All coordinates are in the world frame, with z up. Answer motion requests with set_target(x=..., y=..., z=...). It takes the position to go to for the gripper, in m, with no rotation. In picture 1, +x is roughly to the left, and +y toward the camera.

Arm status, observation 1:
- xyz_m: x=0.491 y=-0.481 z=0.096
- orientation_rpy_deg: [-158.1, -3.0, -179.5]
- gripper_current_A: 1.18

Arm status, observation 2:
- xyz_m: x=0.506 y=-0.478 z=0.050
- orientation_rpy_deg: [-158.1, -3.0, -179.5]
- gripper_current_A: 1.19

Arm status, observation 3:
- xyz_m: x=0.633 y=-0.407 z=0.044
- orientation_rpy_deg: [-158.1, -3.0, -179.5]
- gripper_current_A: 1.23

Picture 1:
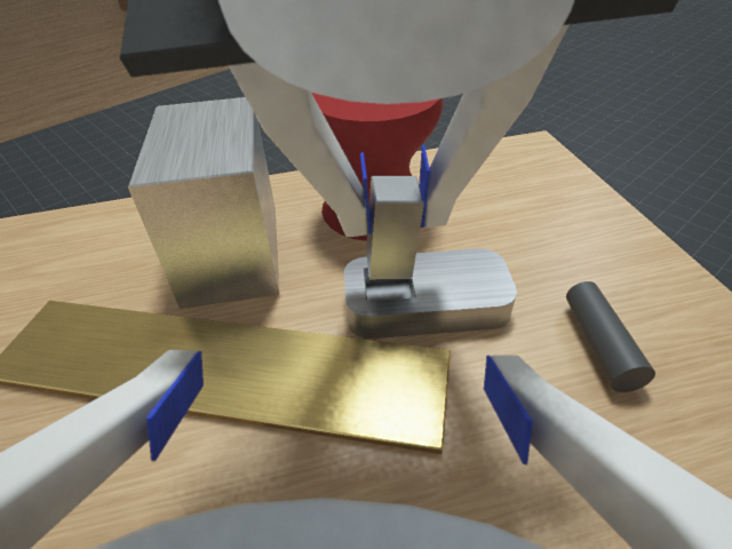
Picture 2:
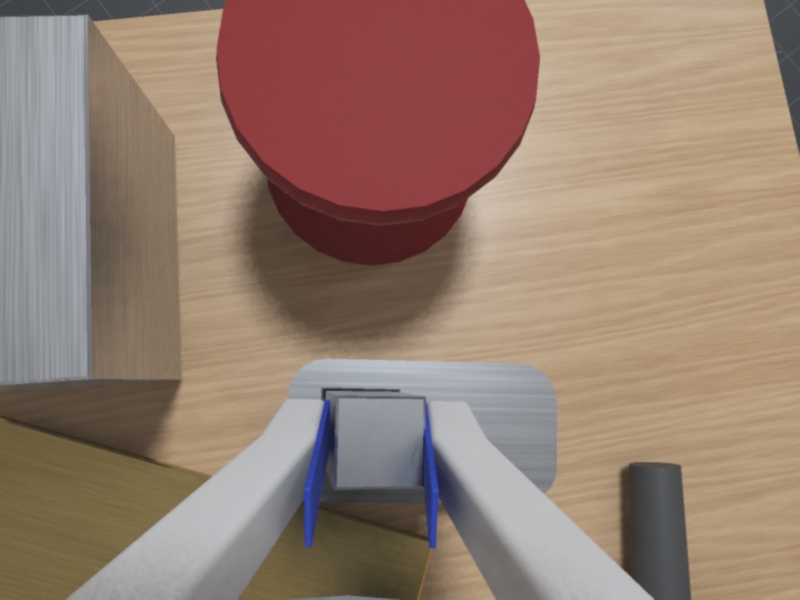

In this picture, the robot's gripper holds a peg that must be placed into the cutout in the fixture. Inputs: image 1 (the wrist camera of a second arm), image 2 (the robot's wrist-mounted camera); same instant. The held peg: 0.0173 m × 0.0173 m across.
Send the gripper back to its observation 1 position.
set_target(x=0.491, y=-0.481, z=0.096)
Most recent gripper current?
1.23 A
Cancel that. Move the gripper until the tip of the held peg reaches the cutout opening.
set_target(x=0.633, y=-0.406, z=0.035)
